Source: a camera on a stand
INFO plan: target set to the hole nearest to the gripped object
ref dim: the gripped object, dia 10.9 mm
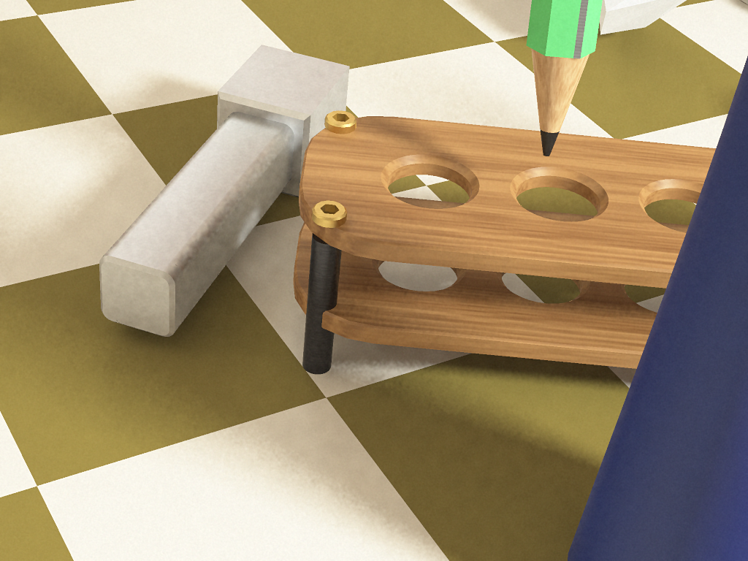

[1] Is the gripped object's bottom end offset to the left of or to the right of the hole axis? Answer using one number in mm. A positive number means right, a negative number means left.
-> -3.3

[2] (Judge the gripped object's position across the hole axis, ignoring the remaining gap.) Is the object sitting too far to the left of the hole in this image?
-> Yes

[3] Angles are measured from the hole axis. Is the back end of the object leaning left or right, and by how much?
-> Left, 3°

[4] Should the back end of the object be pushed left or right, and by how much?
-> Right, 3°

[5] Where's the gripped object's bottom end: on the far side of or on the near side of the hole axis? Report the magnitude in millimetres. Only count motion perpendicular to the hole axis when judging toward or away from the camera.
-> near side, 2.6 mm

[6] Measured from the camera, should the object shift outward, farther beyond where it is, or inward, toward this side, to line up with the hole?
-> Outward

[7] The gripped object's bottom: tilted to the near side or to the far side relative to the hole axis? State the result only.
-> near side

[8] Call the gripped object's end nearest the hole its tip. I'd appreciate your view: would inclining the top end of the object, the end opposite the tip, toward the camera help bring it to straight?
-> Yes
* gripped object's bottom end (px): [546, 155]
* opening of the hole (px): [559, 193]
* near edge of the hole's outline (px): [555, 216]
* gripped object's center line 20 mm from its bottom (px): [562, 36]
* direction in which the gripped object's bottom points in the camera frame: [-0.07, 0.89, 0.45]
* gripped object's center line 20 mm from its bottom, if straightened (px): [567, 45]
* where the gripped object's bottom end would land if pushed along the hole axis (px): [538, 198]
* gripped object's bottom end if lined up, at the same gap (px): [567, 150]
